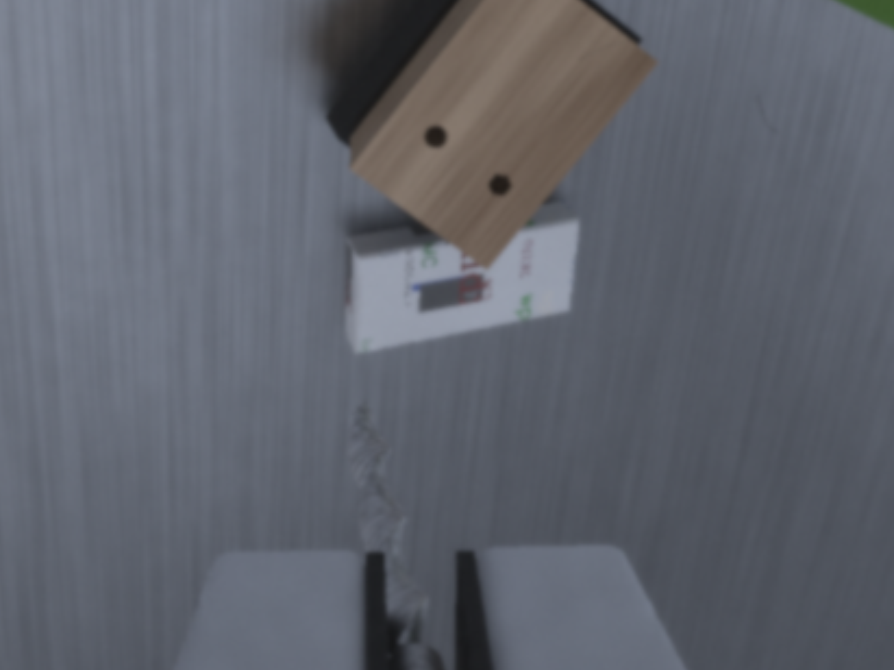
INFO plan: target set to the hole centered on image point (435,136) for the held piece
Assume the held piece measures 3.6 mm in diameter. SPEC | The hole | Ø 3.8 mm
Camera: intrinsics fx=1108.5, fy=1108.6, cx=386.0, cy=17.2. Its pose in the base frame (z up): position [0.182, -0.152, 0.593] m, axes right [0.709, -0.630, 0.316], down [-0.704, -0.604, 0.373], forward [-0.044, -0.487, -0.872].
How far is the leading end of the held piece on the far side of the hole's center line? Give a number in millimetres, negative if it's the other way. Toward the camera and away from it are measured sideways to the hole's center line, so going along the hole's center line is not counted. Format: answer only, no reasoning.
-1.5

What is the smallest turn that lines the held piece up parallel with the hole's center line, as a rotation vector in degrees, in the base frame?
[-4, -4, 1]

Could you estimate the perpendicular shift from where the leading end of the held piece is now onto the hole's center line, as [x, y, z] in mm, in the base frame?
[8.6, -7.8, 3.6]

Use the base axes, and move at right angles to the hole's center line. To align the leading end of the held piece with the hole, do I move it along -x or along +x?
+x

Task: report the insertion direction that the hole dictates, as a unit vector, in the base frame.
[0.05, -0.37, -0.93]

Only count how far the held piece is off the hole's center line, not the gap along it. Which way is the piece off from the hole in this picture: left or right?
left

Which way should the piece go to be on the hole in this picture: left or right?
right

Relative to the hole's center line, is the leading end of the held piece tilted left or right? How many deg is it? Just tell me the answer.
left, 6°

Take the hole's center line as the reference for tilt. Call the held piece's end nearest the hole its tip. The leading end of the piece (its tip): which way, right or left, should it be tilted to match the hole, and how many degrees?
Right, 6°

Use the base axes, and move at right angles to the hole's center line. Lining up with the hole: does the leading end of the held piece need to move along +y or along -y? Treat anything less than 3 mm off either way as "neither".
-y
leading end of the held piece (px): (363, 420)
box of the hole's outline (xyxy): [424, 125, 447, 148]
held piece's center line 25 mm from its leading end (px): (404, 624)
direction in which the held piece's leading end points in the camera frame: [-0.12, -0.15, 0.98]
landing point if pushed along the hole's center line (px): (362, 137)
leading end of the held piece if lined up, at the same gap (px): (507, 419)
